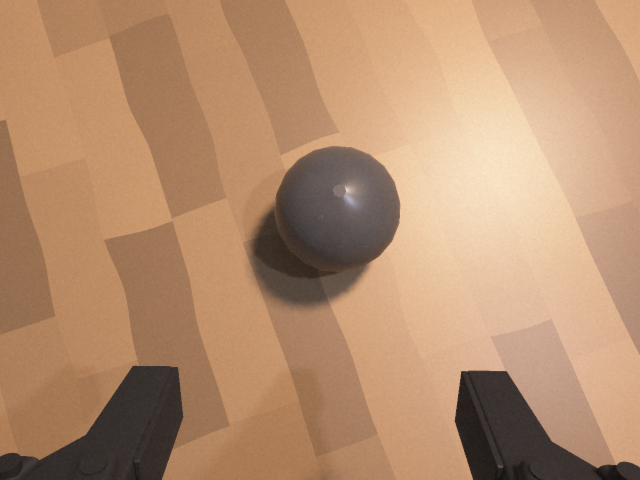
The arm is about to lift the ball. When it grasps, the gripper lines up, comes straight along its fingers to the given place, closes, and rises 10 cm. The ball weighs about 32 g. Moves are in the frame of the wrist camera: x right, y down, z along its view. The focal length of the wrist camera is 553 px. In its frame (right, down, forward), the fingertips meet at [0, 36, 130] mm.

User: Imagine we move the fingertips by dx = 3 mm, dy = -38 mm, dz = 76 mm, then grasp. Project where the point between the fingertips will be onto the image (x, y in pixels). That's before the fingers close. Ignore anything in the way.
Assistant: [327, 234]

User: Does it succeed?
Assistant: Yes.

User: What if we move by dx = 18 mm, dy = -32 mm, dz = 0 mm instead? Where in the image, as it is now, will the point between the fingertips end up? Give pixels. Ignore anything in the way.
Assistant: [393, 259]

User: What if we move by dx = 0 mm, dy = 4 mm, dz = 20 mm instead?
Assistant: [319, 387]
